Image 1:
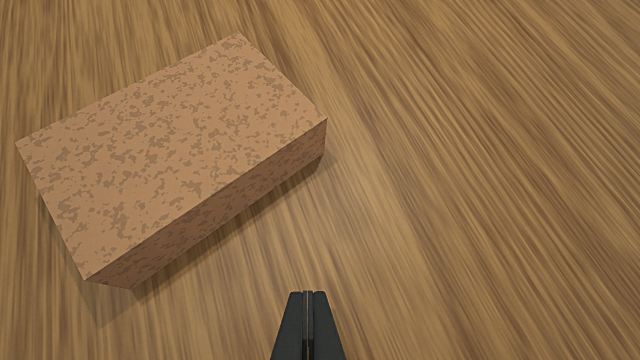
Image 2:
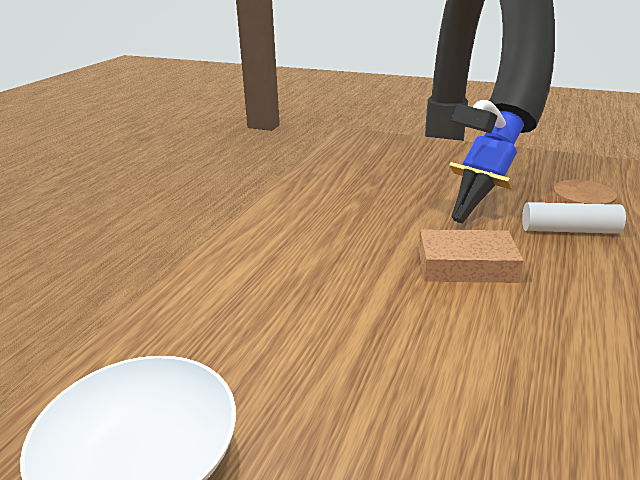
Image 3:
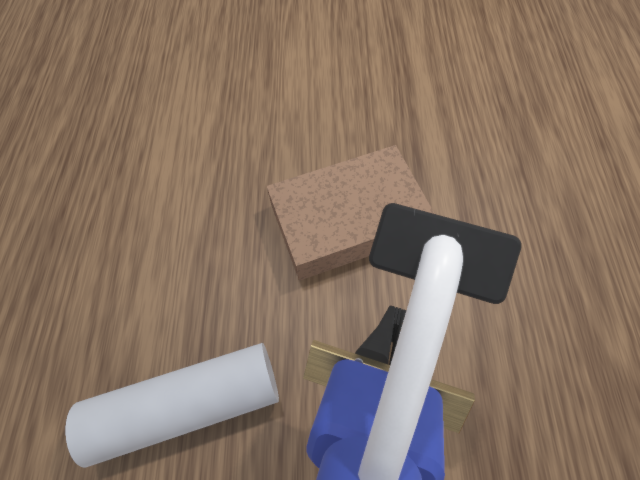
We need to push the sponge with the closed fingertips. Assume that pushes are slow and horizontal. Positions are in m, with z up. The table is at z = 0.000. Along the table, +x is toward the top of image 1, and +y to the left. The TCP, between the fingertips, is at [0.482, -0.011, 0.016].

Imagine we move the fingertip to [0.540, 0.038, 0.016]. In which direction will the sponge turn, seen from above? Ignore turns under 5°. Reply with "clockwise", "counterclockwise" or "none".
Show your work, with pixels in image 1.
The push goes from [307, 305] to [203, 167].
In image 1, it goes mostly up.
The center of mass is at [190, 148].
The push's line passes through the center of mass.
Pushing up, through the center of mass, slides it with almost no turn.
Answer: none

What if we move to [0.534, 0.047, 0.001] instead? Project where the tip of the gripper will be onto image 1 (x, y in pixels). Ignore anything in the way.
[193, 190]

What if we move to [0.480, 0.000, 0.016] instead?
[280, 310]

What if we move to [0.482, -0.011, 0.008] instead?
[307, 305]
